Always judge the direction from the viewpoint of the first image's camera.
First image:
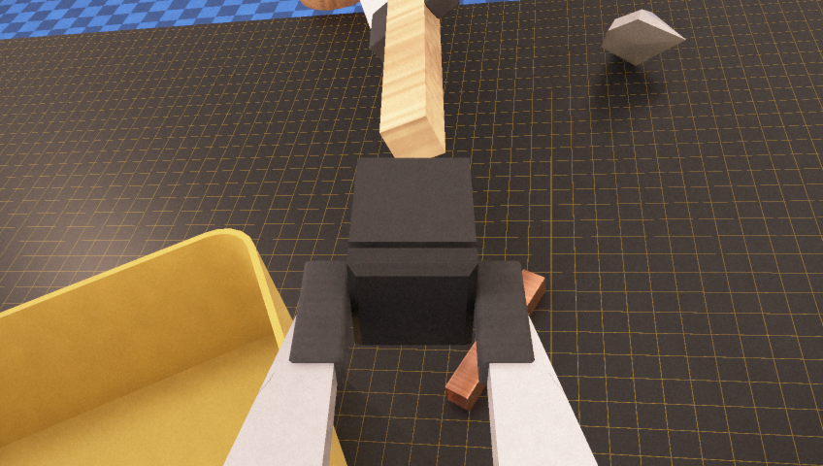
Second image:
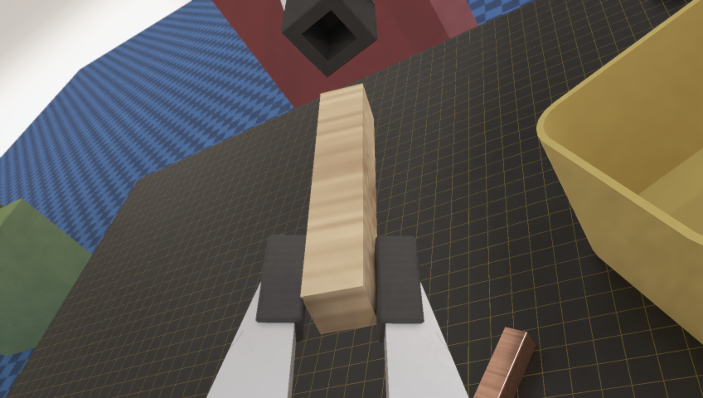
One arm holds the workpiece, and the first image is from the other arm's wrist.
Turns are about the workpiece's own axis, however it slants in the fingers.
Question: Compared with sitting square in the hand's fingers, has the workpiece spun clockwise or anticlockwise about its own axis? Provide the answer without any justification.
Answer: clockwise
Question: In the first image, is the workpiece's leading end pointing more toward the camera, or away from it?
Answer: toward
